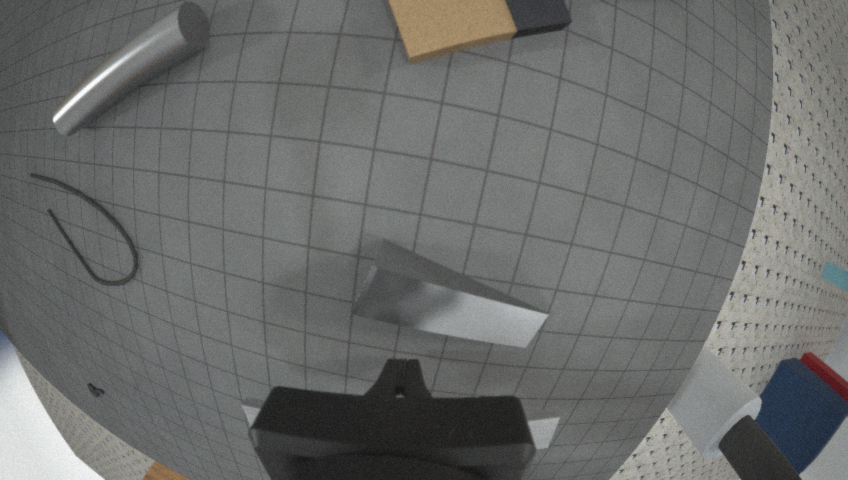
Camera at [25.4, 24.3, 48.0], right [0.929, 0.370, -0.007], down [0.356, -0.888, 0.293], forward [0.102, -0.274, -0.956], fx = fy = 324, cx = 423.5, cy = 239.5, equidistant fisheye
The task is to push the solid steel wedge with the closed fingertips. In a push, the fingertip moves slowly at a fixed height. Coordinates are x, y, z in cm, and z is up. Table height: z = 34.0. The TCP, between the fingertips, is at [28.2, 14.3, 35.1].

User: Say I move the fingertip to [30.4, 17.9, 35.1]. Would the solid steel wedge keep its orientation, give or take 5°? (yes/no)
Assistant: no

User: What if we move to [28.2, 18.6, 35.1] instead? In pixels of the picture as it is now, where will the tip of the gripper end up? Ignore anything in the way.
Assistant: [436, 292]

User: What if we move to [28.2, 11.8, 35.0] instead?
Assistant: [387, 393]
